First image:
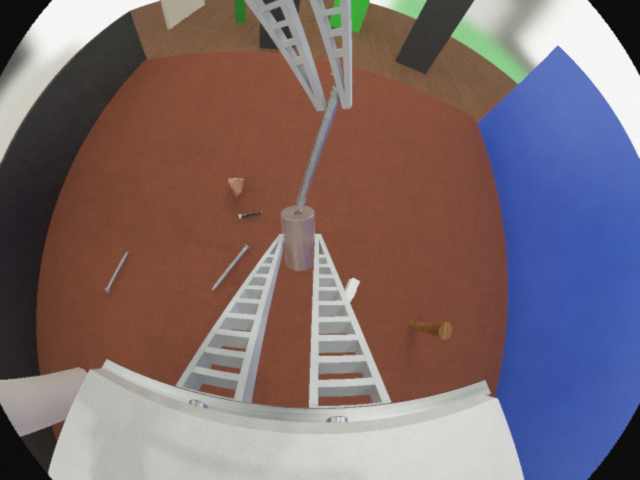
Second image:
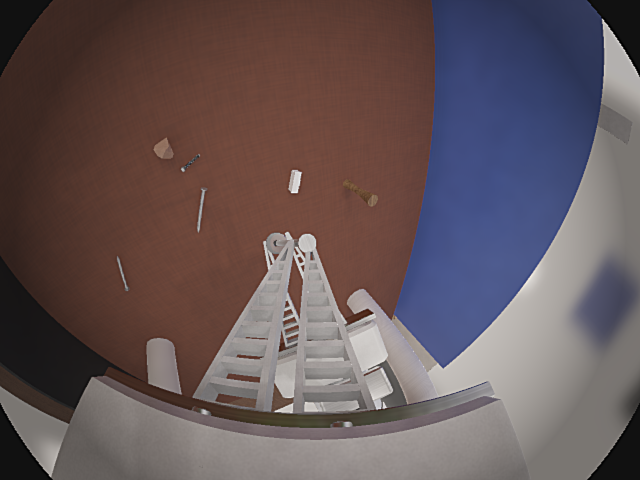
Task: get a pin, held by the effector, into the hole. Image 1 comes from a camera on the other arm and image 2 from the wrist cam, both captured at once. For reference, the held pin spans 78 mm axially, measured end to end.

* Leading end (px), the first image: [297, 211]
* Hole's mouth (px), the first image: [297, 212]
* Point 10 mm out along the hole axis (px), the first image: [296, 196]
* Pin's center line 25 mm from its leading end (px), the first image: [309, 173]
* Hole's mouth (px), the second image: [276, 243]
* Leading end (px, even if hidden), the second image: [276, 243]
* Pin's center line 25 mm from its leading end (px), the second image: [283, 243]
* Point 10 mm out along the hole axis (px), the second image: [275, 243]
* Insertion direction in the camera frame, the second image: [-0.11, 0.01, 0.99]
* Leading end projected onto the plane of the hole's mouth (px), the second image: [276, 243]
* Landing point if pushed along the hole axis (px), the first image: [297, 212]

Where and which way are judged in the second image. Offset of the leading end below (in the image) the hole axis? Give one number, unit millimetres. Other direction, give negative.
0.0

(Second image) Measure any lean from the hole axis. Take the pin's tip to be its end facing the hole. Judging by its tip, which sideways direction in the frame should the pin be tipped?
Right

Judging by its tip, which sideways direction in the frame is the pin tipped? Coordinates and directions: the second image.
Left
